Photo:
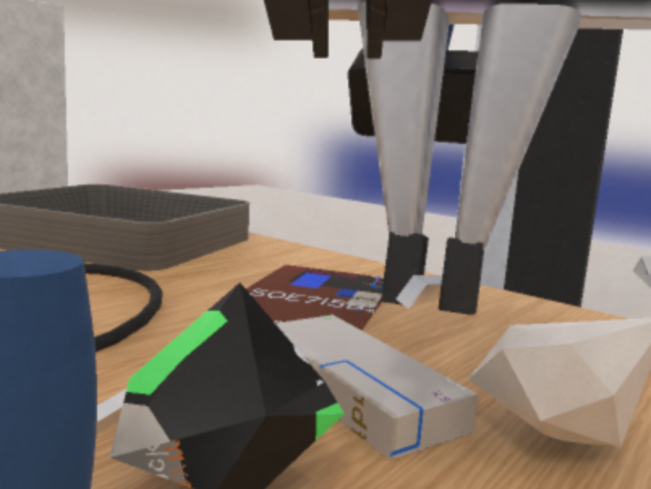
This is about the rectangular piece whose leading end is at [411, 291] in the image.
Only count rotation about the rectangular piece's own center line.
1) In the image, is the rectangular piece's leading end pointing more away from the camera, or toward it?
toward
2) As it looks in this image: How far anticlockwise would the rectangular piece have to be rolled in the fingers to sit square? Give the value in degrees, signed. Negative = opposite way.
29
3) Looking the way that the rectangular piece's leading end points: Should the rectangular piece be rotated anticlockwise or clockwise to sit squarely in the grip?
clockwise
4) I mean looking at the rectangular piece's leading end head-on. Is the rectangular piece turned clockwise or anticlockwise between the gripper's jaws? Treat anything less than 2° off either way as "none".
clockwise
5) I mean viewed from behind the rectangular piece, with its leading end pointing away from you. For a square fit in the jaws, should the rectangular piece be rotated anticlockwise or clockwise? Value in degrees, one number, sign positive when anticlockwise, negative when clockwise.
-29
